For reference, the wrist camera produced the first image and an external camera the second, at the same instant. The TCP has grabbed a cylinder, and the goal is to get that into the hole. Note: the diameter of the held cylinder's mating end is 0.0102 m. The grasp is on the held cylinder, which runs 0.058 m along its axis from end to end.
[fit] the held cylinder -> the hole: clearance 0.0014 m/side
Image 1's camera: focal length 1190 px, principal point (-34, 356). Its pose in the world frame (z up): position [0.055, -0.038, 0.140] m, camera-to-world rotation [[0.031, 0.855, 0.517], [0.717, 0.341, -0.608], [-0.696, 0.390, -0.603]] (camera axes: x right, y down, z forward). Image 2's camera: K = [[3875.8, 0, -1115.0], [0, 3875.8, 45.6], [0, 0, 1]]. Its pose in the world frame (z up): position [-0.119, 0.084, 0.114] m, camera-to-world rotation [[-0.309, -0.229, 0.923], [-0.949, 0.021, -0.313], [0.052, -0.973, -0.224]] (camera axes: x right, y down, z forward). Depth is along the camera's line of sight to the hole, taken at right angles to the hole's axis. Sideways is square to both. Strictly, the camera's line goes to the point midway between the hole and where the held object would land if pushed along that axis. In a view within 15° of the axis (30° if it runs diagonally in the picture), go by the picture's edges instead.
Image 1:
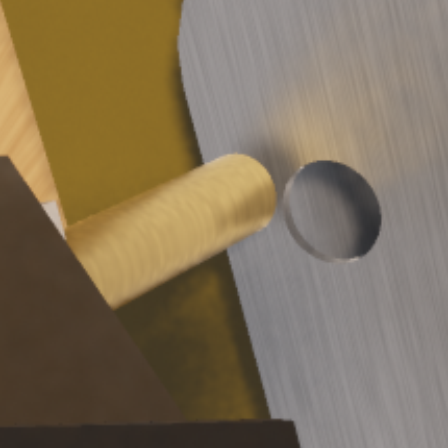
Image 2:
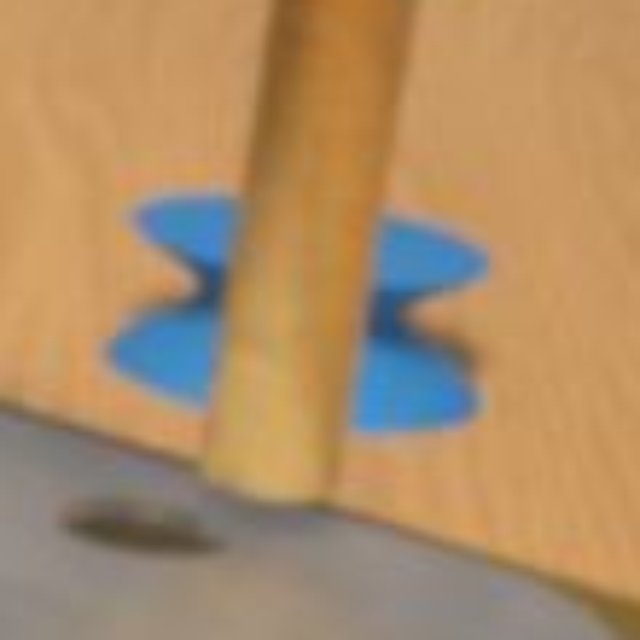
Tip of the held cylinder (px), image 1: (239, 194)
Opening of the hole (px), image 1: (330, 212)
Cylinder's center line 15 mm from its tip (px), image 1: (168, 230)
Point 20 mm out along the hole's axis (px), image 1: (236, 270)
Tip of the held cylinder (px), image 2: (268, 476)
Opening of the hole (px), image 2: (142, 526)
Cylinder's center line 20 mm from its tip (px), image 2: (307, 227)
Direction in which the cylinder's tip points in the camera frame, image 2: [-0.05, 0.96, 0.27]
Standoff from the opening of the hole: 3.7 mm
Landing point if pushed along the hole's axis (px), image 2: (261, 521)
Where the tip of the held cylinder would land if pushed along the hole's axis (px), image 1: (256, 185)

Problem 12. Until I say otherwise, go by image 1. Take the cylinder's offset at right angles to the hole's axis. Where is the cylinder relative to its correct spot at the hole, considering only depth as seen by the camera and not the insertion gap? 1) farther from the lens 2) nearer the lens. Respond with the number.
1

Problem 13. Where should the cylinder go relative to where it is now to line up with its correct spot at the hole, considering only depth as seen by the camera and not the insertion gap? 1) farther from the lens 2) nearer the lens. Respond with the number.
2

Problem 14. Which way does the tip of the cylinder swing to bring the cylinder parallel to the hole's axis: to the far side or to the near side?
Near side

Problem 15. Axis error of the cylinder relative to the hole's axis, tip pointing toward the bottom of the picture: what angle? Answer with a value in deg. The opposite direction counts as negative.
+1.3

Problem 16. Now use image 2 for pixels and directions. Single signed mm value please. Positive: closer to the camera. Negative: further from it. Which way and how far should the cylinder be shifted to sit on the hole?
5.9

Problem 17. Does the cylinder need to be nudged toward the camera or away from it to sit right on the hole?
Toward it
